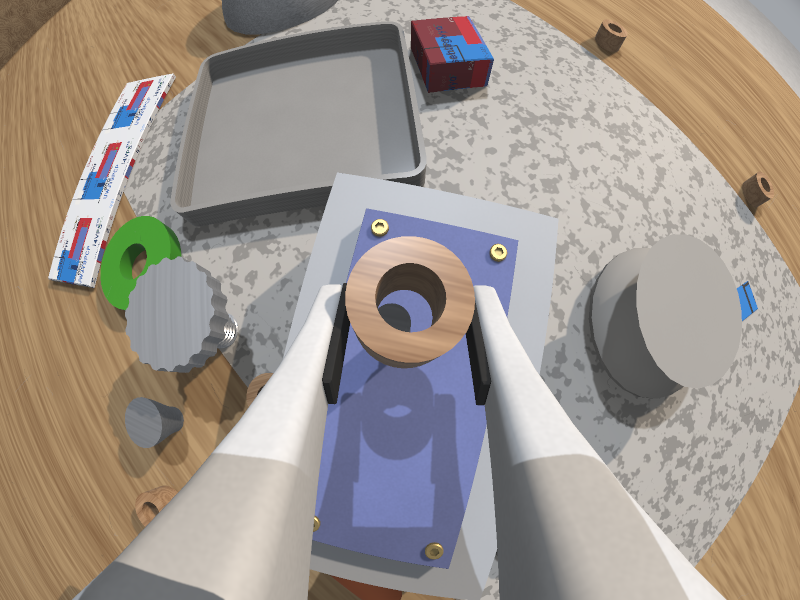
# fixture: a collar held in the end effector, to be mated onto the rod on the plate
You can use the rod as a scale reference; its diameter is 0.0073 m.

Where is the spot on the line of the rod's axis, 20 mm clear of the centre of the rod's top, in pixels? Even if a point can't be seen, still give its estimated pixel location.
(385, 298)

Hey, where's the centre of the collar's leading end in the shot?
(404, 317)

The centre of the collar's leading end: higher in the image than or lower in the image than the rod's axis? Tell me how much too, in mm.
Higher, 0.6 mm

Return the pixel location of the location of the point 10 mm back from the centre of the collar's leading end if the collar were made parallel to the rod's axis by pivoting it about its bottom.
(404, 306)

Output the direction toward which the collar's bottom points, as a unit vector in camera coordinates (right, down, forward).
[-0.05, 0.23, 0.97]

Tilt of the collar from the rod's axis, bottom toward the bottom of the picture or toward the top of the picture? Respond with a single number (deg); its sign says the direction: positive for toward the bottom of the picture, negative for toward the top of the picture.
1

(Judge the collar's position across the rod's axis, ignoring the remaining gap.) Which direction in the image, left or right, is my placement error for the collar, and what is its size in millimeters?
Right, 2.5 mm

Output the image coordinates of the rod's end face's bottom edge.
(391, 337)

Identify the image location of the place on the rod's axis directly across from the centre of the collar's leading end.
(390, 320)

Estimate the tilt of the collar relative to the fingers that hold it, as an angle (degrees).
52°

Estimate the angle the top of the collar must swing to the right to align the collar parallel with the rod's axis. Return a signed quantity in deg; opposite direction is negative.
-4

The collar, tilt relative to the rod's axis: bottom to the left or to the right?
Left

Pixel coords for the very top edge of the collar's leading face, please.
(404, 268)

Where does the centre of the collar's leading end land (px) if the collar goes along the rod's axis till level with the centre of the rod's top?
(404, 318)

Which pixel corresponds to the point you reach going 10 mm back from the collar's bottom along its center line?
(408, 304)

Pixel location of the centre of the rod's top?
(391, 321)
